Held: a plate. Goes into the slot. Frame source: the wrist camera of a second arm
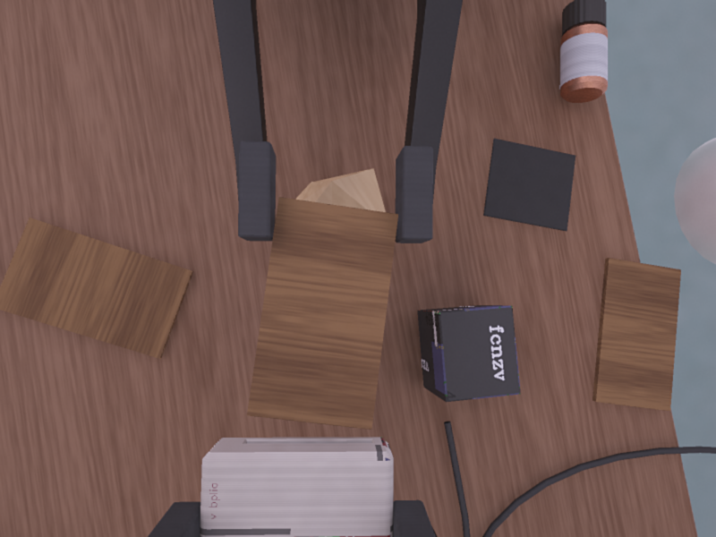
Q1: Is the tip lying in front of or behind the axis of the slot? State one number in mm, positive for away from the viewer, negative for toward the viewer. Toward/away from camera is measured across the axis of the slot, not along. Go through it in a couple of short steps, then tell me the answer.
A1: Tip at (309, 421), slot at (309, 441)
Gap along the axis ≈ 6.8 mm
Pushed straight in, it lands at (309, 444)
Its miss has a component of 3.1 px toward the viewer
Scale that way ≈ 0.93 px/mm
Offset = 3.1 / 0.93 = 3.3 mm
So: -3.3

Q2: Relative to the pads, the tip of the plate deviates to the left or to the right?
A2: Left

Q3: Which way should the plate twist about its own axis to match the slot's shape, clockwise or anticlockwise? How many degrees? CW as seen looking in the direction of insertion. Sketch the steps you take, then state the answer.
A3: Across its tip, its midline runs from (247, 414) to (371, 428)
Matched to the slot, that would run from (247, 414) to (371, 429)
So it's rolled about 2° anticlockwise
So: 2° clockwise

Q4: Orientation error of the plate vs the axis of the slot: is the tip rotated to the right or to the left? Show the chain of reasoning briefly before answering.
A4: Tip at (309, 421)
50 mm back along its center line: (331, 264)
If it were straight, that would be at (312, 263)
The difference has a component of 18.9 px to the right
At about 3.1 px/mm, that's 18.9 / 3.1 = 6.1 mm
Its rear end leans asin(6.1 / 50) = 7° that way, so its tip points to the left
So: Left
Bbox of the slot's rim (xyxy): [244, 438, 372, 443]
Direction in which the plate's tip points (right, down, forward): [-0.13, 0.99, -0.09]
